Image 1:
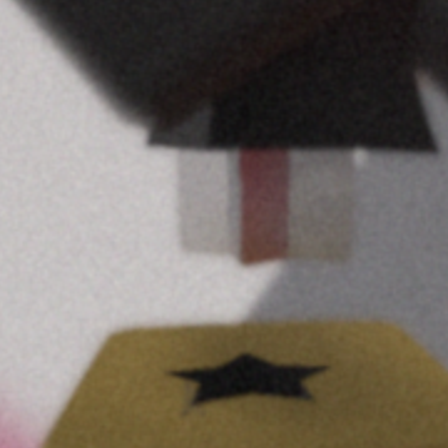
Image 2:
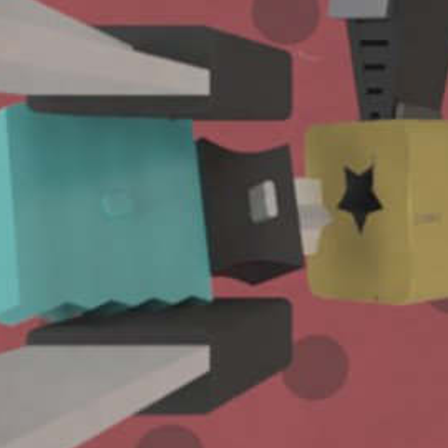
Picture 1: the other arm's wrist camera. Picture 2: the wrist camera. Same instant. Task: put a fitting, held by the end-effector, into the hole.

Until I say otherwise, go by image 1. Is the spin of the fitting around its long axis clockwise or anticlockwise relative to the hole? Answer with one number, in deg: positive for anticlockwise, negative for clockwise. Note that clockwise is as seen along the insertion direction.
15
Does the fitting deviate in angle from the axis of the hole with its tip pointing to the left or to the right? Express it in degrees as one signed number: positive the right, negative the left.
0
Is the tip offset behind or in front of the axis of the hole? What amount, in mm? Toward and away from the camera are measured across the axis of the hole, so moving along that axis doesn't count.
2.7 mm behind
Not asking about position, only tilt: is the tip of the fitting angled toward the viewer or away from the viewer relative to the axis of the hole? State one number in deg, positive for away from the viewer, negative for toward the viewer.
4
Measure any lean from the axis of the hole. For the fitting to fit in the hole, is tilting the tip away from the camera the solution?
No
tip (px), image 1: [270, 251]
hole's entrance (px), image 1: [249, 377]
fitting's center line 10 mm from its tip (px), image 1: [270, 98]
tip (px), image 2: [311, 215]
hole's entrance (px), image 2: [359, 196]
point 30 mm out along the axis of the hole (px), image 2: [177, 206]
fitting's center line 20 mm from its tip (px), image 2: [187, 214]
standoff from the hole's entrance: 7.8 mm
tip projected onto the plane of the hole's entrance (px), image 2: [353, 212]
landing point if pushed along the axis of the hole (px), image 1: [271, 365]
